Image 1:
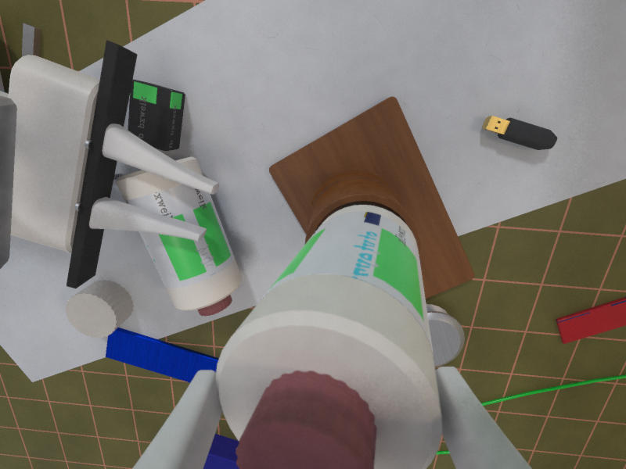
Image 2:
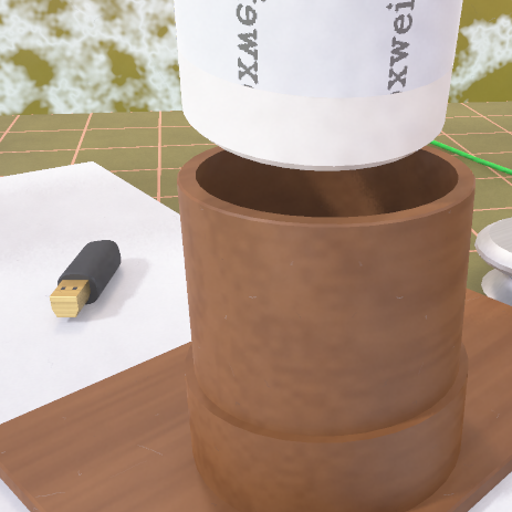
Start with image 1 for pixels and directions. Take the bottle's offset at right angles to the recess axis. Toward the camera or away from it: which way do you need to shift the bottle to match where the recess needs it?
Away

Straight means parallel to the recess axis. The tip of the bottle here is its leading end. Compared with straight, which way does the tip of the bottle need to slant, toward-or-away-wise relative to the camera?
Toward the camera

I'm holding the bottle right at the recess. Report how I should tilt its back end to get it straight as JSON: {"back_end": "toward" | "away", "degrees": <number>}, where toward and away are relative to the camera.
{"back_end": "away", "degrees": 3}

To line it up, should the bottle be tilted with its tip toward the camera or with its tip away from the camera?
Tilt it 3° with its tip toward the camera.

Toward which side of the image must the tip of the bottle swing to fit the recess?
Left

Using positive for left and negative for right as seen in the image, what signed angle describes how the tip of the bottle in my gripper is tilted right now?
-11°

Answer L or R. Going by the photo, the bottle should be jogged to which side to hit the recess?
L
